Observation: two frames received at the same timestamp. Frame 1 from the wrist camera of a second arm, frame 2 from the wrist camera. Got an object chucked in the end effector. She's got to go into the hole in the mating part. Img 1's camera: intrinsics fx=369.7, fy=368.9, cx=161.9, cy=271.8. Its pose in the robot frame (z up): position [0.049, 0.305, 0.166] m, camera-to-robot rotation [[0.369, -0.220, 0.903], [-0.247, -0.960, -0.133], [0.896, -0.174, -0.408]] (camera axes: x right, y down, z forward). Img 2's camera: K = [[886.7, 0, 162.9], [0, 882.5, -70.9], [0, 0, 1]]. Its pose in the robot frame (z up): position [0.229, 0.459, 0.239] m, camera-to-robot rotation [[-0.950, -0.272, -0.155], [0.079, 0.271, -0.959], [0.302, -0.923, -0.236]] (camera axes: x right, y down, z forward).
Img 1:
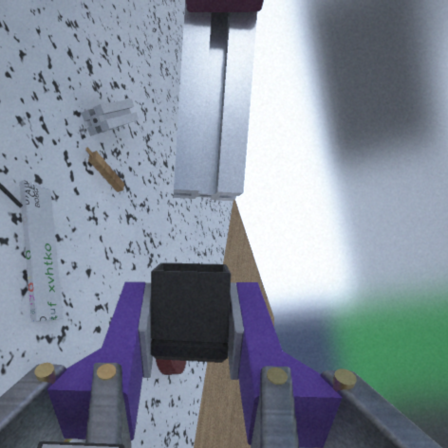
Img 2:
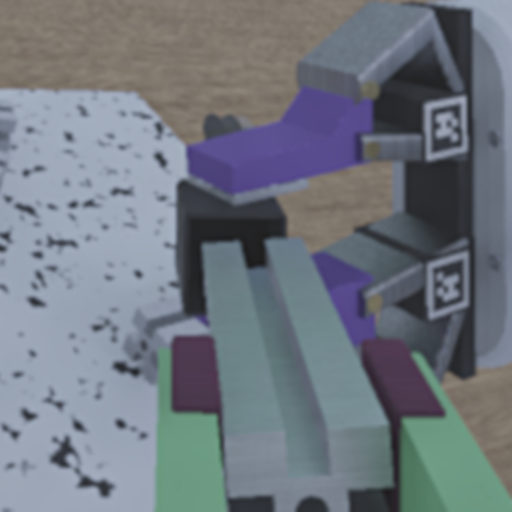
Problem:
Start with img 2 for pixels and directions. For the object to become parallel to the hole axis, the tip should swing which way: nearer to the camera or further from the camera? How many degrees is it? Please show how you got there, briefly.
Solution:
If it were straight, the object would be seen about 25° from end-on
It's seen about 21° from end-on
Its tail end leans 25 - 21 = 4° nearer to the camera, so its tip points further from the camera
Answer: 4° nearer

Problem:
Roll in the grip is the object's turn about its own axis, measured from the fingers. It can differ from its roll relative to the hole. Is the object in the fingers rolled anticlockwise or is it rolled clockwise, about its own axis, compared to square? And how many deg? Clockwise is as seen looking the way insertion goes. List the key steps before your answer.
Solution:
Across its tip, its midline runs from x=205, y=294 to x=305, y=287
Square in the fingers, that would run from x=205, y=289 to x=305, y=291
So it's rolled about 5° anticlockwise
Answer: 5° anticlockwise

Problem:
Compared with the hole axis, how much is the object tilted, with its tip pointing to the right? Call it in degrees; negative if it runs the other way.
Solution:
2

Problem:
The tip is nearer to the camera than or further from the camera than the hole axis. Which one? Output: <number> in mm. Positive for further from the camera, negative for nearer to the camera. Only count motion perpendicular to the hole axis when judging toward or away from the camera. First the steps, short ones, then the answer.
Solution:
Img 2: tip at x=255, y=290, hole at x=235, y=264
Img 1: tip at x=205, y=195, hole at x=191, y=267
Let g be the gap along the axis, d the offset away from img 2's camera, and s the offset to the right in img 2
s ≈ 2.3 mm
In img 2 it looks 5.9 mm out along the axis: 0.39 g + 0.92 d - 0.01 s = 5.9
In img 1 it looks 22.5 mm out along the axis: 0.99 g - 0.04 d - 0.11 s = 22.5
Solving: g = 22.9 mm, d = -3.2 mm
Answer: -3.2

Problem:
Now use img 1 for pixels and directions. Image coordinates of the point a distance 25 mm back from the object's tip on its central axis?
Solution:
x=211, y=113

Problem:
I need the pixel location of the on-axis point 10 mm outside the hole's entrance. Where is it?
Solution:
x=192, y=236

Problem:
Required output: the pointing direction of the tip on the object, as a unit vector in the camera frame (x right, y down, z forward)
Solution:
[-0.06, 0.99, 0.08]

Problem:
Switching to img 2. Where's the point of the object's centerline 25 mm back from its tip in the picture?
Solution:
x=269, y=345

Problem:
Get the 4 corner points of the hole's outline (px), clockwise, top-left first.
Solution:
x=189, y=218, x=282, y=218, x=280, y=310, x=187, y=311

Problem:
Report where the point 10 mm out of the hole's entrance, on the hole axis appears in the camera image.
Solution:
x=241, y=283

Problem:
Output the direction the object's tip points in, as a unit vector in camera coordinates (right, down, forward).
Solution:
[0.01, 0.03, 1.00]

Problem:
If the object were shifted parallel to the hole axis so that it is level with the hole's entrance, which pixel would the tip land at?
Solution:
x=240, y=248

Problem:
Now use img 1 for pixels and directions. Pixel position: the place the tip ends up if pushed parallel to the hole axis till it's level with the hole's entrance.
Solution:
x=203, y=267

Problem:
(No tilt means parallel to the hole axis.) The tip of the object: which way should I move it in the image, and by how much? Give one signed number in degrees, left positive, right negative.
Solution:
-2°

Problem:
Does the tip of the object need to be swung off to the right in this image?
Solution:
Yes.
